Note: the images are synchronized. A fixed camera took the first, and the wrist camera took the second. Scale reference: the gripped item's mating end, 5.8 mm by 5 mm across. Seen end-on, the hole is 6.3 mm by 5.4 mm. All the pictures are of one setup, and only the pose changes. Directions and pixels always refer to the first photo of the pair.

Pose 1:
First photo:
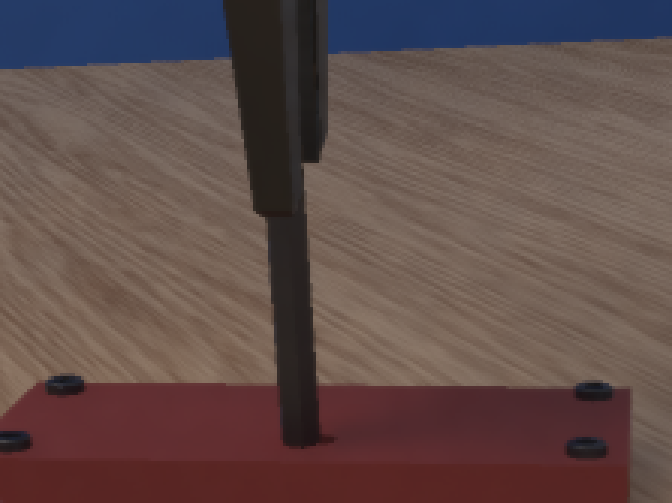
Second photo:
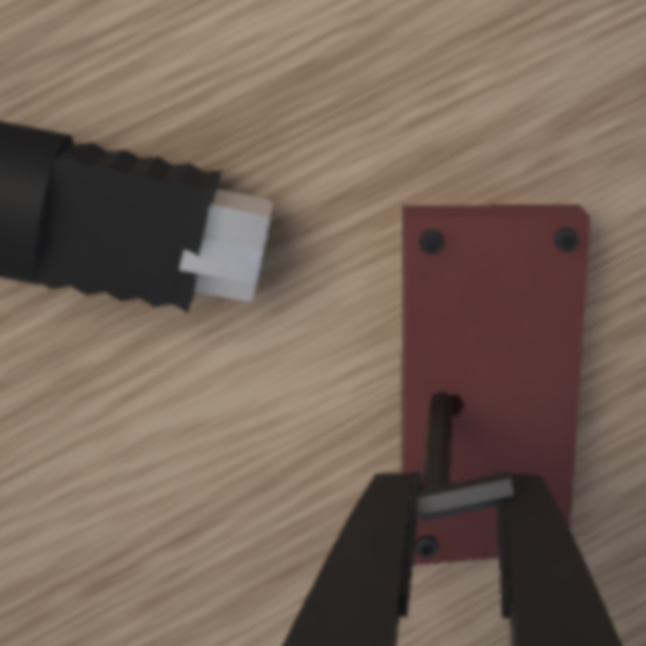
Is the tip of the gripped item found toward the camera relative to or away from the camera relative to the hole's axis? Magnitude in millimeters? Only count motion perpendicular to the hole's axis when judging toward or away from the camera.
2.4 mm toward
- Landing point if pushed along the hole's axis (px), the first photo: (301, 444)

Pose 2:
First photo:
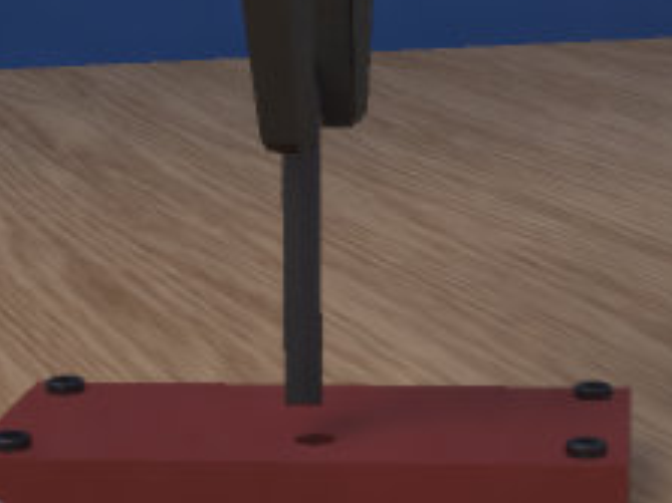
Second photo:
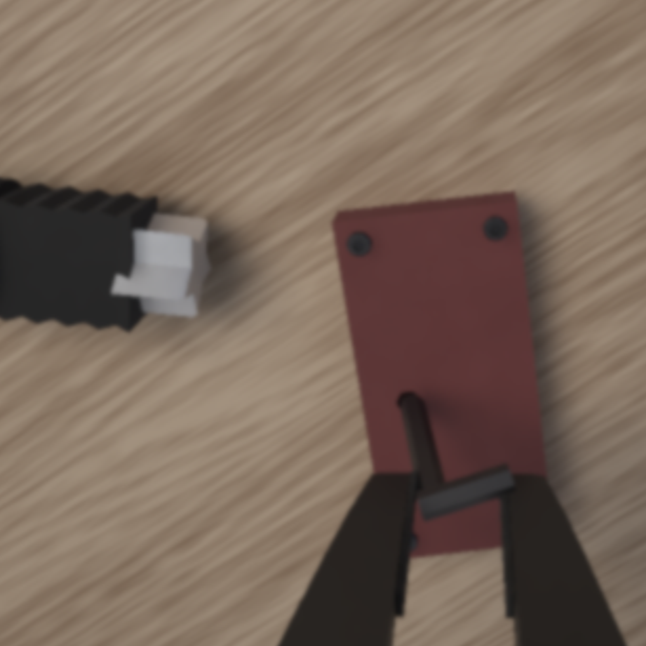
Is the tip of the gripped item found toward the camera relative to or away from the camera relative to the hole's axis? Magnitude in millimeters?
1.6 mm away
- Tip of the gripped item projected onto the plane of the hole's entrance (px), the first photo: (304, 436)

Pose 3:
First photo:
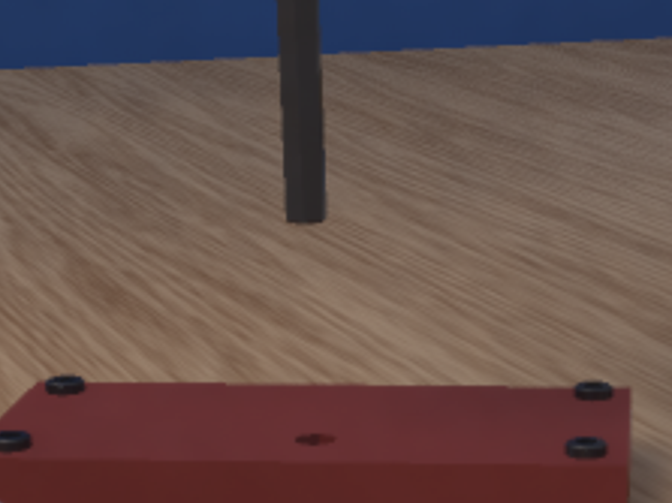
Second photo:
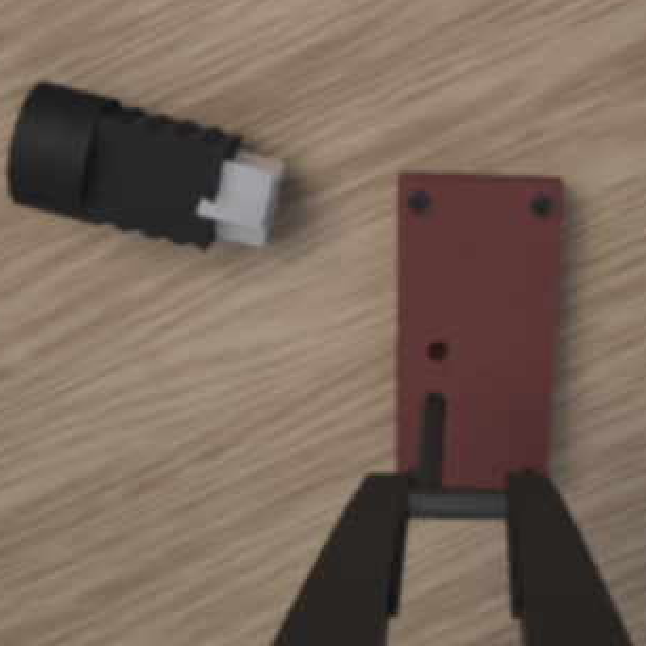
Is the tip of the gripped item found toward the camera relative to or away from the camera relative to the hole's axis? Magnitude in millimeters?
0.0 mm
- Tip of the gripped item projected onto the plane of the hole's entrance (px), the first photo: (315, 439)

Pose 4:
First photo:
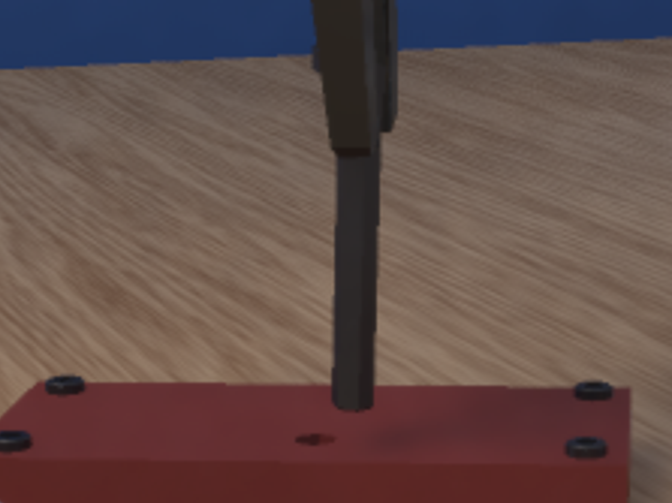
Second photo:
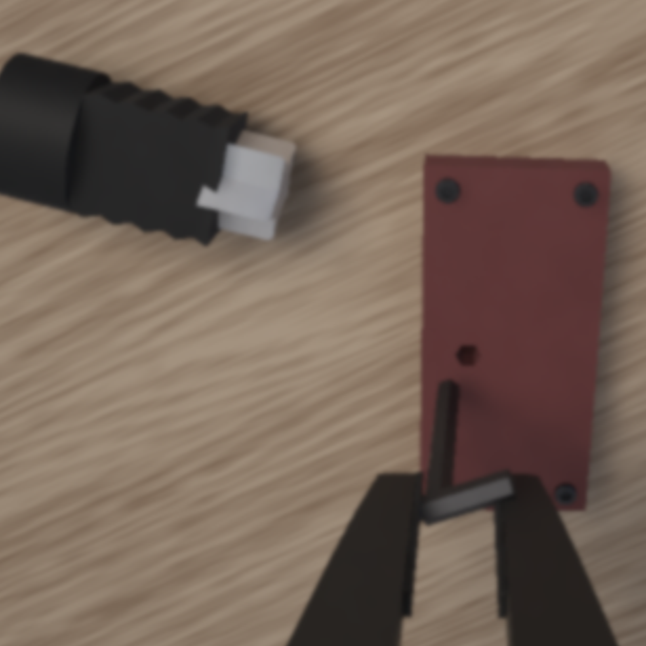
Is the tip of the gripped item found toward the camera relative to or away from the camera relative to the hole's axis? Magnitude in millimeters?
5.1 mm toward
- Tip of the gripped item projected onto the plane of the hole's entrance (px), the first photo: (353, 448)

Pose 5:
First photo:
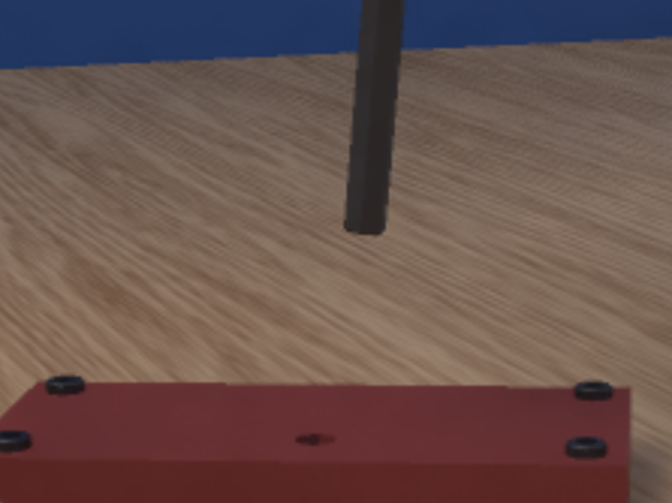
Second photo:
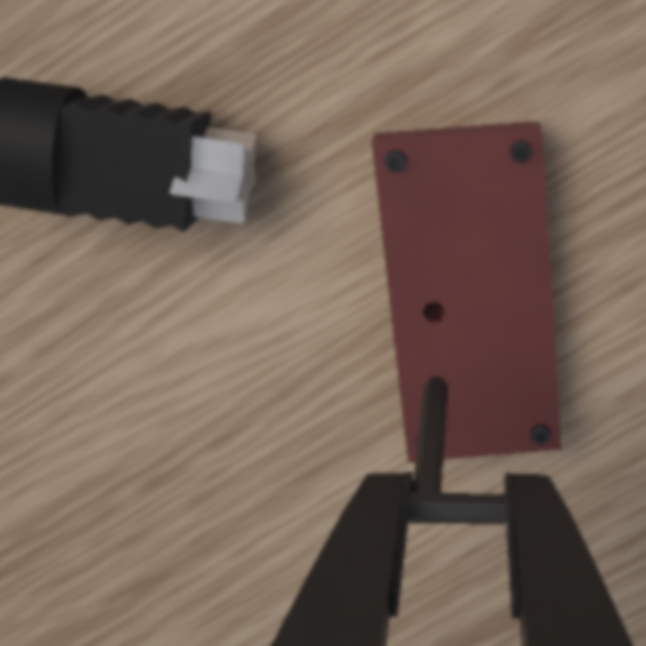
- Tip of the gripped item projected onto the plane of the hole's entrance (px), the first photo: (371, 438)
